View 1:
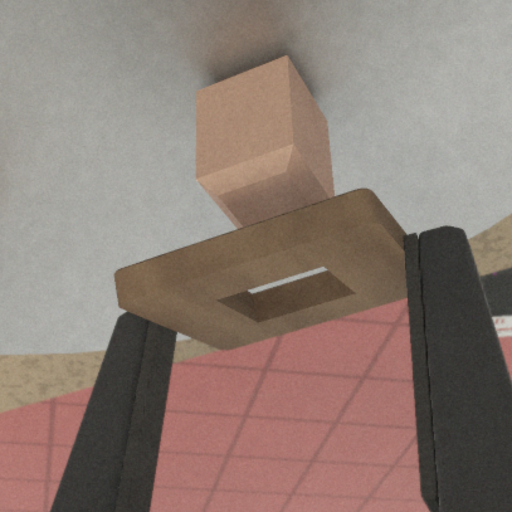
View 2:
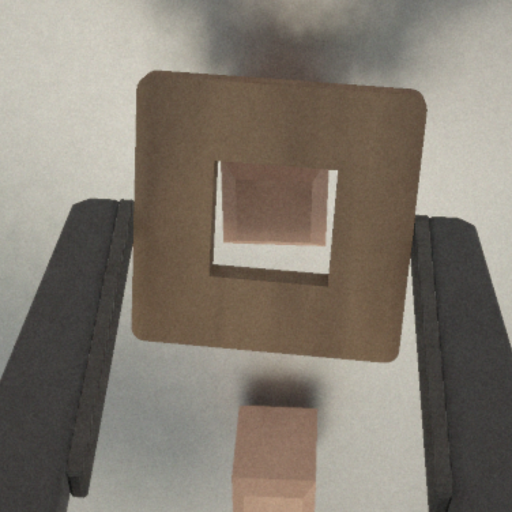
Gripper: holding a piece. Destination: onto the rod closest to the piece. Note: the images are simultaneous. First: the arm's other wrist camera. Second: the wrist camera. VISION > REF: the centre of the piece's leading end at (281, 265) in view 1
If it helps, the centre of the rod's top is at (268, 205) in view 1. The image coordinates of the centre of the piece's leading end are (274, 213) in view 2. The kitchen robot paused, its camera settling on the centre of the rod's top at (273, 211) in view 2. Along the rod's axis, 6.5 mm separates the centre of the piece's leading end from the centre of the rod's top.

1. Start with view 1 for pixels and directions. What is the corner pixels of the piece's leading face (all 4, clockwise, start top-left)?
(108, 271), (368, 183), (429, 260), (219, 324)
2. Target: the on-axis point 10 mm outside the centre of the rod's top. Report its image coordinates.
(271, 269)
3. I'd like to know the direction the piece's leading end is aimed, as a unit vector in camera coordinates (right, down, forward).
[-0.19, -0.93, 0.30]
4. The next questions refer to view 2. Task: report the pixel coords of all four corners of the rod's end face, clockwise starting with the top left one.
(235, 179), (312, 181), (310, 243), (237, 240)
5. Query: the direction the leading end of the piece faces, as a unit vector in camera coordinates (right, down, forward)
[0.09, -0.32, 0.94]
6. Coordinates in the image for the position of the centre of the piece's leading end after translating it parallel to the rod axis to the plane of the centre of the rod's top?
(277, 183)
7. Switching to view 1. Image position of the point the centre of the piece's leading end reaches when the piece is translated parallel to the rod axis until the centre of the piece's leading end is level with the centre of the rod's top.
(279, 225)
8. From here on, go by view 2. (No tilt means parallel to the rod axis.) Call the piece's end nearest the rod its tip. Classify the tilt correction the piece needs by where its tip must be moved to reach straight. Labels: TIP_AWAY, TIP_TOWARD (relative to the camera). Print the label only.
TIP_TOWARD
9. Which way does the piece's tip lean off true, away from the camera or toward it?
Away
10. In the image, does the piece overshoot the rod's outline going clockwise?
Yes.
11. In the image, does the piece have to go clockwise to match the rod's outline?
No.
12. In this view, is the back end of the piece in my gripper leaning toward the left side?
Yes
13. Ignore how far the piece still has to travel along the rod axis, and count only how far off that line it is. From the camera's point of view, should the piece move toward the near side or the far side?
Toward the far side.
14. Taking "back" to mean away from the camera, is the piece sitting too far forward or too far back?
too far forward
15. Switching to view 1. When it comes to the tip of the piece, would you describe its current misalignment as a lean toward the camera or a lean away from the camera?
Toward
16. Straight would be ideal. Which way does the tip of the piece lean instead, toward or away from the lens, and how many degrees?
Toward the lens, 16.5°
